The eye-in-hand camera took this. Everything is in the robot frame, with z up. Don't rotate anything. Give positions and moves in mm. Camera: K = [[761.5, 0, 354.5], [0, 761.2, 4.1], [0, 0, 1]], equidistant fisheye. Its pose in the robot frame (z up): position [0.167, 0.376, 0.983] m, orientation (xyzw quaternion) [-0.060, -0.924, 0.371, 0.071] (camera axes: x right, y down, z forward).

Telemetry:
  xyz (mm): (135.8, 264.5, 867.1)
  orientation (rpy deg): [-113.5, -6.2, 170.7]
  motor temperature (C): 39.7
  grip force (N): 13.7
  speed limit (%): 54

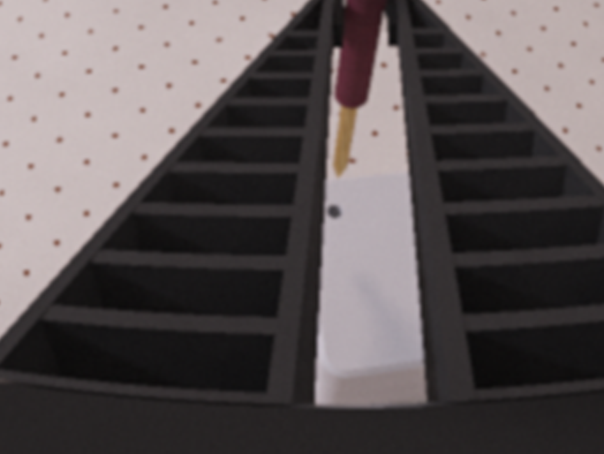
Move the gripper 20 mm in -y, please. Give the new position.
(135.8, 244.5, 867.1)
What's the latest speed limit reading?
54%
